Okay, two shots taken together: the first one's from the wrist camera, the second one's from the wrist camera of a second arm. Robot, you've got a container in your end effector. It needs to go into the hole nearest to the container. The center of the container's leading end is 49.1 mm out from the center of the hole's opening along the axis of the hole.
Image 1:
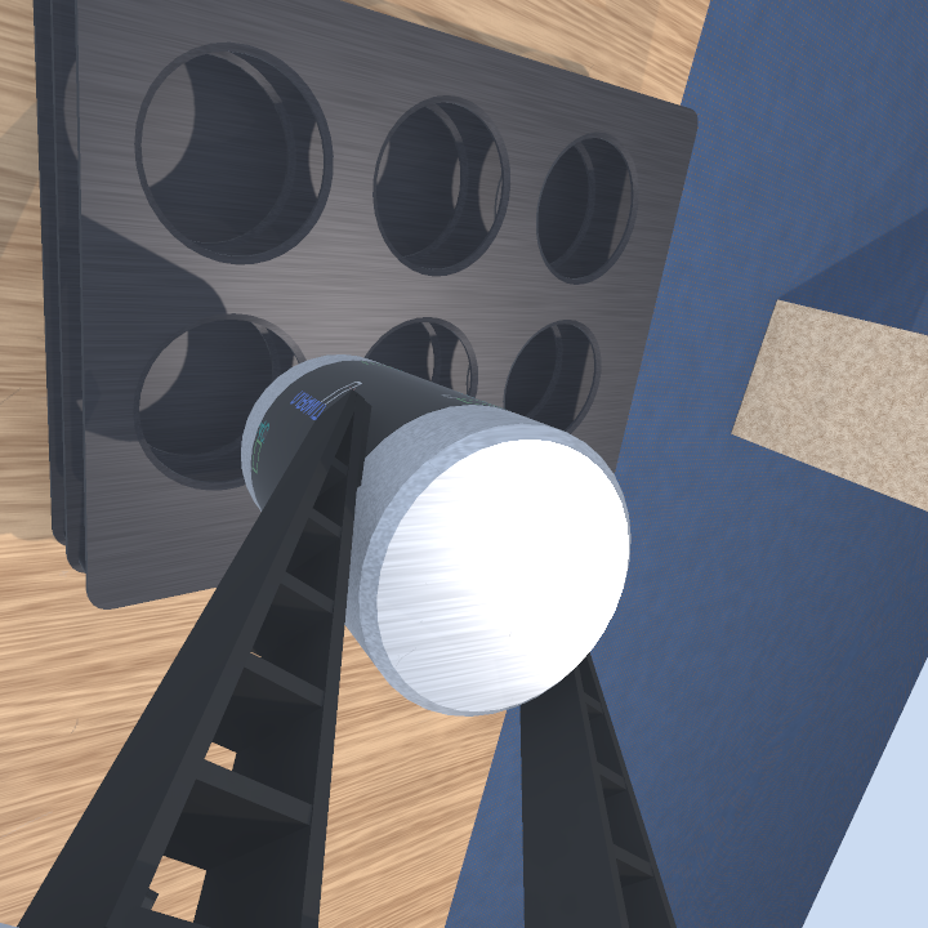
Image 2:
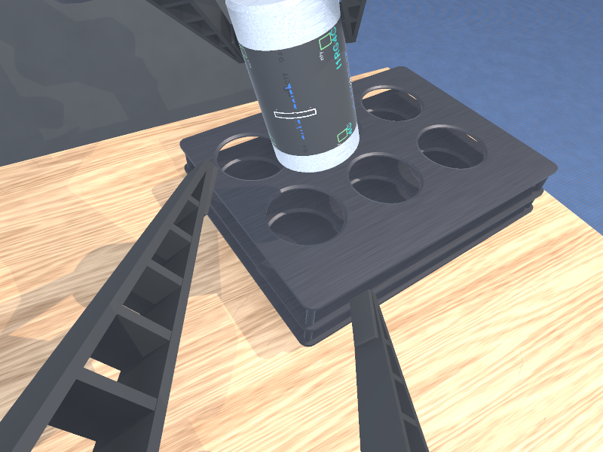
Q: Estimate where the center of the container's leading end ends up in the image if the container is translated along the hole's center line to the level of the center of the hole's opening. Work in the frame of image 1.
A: [255, 391]

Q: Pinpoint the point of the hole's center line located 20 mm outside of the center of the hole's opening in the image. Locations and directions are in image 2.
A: [307, 191]

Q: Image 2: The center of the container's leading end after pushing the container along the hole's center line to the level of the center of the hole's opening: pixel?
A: [311, 205]

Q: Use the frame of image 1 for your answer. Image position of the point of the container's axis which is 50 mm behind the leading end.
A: [411, 505]

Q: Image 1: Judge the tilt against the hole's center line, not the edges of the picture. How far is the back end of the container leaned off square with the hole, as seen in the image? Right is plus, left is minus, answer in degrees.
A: -10.6°

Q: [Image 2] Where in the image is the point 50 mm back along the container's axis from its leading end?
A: [298, 67]

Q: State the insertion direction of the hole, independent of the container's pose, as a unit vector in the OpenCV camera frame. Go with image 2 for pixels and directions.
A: [-0.05, 0.67, 0.75]

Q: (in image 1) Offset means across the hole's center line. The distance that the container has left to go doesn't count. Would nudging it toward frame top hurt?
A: Yes

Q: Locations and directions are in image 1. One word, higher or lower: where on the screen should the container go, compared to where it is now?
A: lower

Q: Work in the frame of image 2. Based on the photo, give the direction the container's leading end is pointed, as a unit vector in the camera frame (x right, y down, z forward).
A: [0.21, 0.65, 0.73]

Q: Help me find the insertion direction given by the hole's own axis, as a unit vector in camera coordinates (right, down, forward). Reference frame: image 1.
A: [-0.61, -0.36, 0.70]

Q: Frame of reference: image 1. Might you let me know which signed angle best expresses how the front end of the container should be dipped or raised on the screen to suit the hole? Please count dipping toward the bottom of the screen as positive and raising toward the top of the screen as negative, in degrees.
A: -10.5°

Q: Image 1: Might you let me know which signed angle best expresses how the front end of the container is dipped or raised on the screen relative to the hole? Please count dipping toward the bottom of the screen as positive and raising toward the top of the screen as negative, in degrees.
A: +10.5°

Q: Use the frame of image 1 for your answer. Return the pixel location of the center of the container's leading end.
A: [336, 448]

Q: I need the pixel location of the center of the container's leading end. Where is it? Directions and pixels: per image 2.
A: [317, 145]

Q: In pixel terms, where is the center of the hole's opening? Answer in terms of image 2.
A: [305, 213]

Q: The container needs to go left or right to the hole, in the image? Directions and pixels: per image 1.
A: Left

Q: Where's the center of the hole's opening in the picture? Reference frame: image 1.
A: [229, 405]

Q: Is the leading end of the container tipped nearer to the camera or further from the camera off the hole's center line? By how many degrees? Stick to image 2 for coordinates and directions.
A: Further, 1.3°

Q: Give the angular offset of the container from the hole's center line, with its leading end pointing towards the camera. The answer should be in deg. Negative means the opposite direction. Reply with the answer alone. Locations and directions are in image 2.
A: -1.3

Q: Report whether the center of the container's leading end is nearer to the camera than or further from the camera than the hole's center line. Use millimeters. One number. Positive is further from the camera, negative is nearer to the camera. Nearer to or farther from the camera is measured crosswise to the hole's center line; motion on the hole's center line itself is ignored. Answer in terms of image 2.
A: +8.0

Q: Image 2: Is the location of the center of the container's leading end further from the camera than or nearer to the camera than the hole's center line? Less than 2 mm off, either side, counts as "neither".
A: Further
